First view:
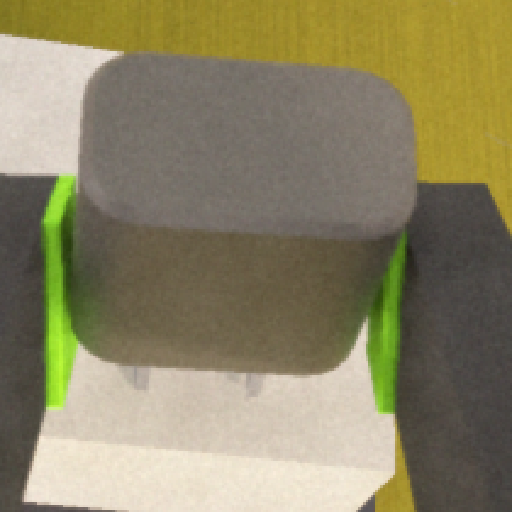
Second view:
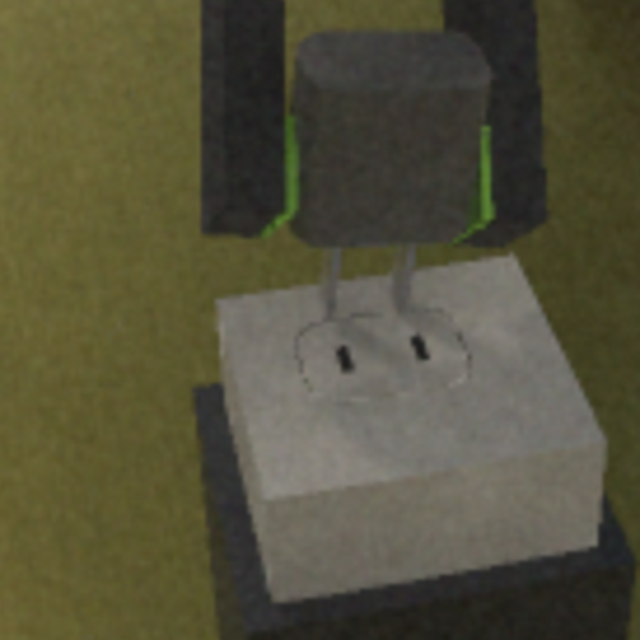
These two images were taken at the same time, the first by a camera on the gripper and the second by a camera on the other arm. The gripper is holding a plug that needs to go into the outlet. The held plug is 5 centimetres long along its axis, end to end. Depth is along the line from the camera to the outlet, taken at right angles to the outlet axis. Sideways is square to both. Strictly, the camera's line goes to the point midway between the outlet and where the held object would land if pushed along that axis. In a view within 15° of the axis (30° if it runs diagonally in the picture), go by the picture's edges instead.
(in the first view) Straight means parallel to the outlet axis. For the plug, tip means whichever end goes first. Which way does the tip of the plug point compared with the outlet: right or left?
Right
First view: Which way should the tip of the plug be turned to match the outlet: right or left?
Left
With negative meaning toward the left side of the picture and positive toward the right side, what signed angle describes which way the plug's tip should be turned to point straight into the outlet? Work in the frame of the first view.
-7°
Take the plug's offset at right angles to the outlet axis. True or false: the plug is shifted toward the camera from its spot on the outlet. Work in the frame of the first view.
True
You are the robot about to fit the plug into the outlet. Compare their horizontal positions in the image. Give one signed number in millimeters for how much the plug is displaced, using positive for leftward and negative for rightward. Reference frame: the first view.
-5.6 mm
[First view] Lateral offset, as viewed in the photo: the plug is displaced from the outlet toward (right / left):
Right
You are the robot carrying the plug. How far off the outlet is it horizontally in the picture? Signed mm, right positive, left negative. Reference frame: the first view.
+5.6 mm
